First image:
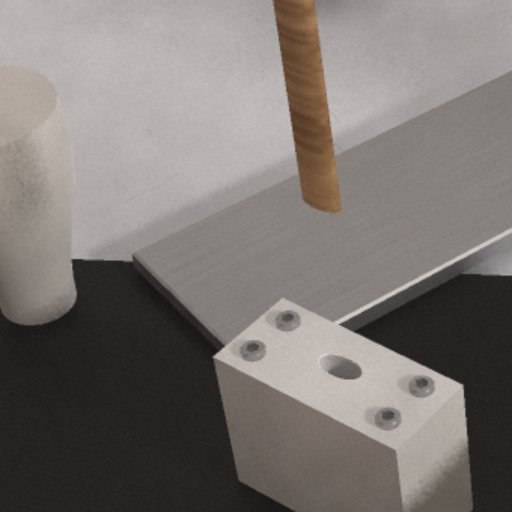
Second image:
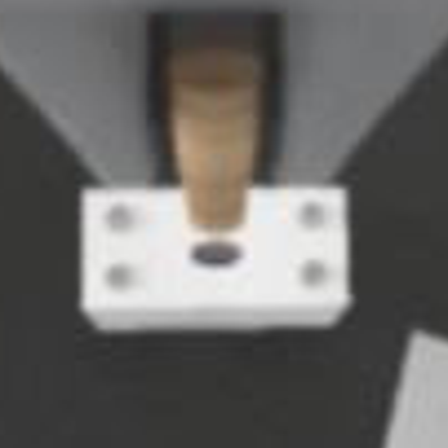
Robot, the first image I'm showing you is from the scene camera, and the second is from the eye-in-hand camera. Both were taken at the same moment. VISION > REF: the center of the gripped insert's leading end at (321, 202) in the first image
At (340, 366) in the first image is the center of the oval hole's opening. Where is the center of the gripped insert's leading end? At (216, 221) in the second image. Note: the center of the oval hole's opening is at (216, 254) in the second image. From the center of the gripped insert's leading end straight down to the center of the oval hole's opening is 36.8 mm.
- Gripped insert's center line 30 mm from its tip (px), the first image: (300, 51)
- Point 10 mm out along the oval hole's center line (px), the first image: (334, 325)
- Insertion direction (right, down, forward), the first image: [0.02, 0.73, 0.69]
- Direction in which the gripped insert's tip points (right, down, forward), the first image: [0.02, 0.73, 0.69]
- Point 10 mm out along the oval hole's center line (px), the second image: (216, 244)
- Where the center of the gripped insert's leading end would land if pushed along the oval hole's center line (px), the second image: (217, 261)
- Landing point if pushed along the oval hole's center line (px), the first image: (344, 362)
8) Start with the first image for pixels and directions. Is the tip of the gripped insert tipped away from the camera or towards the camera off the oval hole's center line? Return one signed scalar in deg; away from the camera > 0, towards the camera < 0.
0
